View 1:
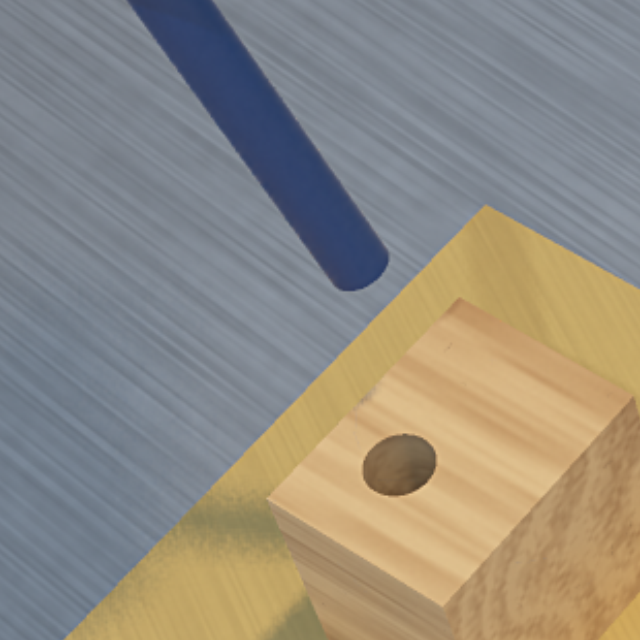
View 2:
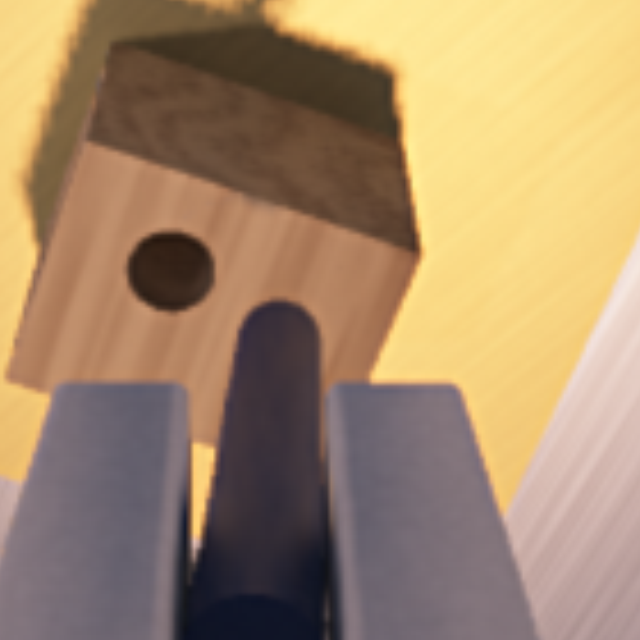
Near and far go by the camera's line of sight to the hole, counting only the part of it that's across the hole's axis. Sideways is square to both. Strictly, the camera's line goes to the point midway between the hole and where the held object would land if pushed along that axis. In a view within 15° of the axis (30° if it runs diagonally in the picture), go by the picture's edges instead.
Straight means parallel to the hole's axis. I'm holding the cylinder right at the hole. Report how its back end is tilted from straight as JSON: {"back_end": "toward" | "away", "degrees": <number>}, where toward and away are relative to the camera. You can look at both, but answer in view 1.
{"back_end": "away", "degrees": 8}
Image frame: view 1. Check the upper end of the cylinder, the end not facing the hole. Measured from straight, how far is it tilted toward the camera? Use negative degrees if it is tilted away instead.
-8°
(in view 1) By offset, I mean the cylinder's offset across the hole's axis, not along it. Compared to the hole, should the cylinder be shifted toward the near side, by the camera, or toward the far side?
Toward the near side, 10 mm.
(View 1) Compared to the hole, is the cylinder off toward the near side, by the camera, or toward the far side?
Toward the far side, 10 mm.
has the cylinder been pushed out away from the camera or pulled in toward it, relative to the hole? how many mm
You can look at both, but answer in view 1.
pushed out away from the camera, 10 mm
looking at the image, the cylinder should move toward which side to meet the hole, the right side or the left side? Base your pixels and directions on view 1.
the left side
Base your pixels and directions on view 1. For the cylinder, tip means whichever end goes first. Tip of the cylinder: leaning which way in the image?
Right
